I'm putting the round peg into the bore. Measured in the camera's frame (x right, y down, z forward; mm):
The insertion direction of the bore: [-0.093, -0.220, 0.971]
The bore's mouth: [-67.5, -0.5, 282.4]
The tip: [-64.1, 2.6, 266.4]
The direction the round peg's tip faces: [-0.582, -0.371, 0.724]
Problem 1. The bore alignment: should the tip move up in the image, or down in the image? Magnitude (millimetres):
1 mm down
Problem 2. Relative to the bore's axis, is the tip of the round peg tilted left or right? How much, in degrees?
30° left
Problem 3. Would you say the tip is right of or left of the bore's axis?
Right
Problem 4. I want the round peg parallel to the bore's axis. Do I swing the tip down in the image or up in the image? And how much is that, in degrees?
12° down
